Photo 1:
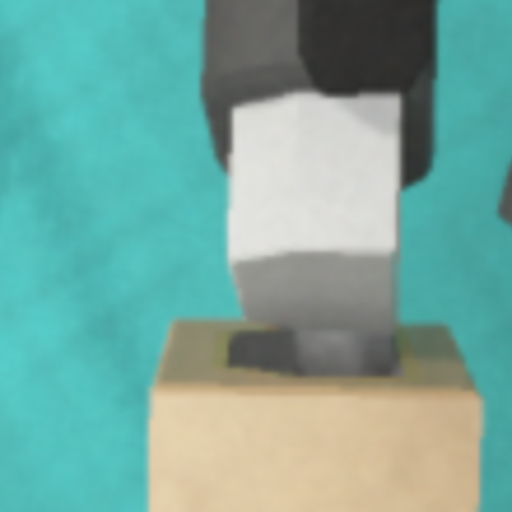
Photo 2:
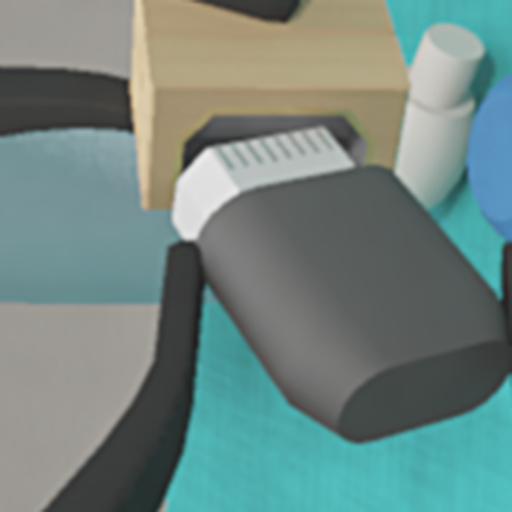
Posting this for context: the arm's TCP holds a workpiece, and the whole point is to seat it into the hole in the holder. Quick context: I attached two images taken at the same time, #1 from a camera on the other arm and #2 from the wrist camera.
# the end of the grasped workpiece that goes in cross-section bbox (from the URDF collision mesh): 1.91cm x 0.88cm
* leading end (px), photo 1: [315, 294]
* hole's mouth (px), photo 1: [313, 351]
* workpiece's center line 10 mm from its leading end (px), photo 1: [321, 118]
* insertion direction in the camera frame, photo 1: [-0.02, 0.98, 0.21]
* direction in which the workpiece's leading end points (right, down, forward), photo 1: [-0.04, 0.99, -0.14]
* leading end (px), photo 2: [259, 170]
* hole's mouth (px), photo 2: [275, 150]
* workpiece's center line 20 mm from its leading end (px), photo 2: [352, 292]
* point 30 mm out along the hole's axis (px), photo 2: [314, 347]
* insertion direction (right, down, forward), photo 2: [-0.14, -0.66, 0.74]
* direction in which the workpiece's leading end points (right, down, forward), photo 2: [-0.47, -0.63, 0.62]
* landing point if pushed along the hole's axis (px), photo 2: [255, 150]
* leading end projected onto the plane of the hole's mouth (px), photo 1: [313, 356]

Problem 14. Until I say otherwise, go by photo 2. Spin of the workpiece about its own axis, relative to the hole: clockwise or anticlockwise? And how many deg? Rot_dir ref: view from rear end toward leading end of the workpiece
3° clockwise

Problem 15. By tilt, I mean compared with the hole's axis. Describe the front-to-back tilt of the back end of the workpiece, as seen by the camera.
Leaning away from the camera

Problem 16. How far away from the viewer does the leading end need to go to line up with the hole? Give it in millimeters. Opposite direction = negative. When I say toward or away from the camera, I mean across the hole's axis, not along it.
0.5

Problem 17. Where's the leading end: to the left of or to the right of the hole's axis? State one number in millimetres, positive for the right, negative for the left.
-2.0

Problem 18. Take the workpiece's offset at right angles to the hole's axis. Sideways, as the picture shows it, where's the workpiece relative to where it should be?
Too far left

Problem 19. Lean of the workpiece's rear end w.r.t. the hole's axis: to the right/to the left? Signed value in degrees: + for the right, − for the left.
20
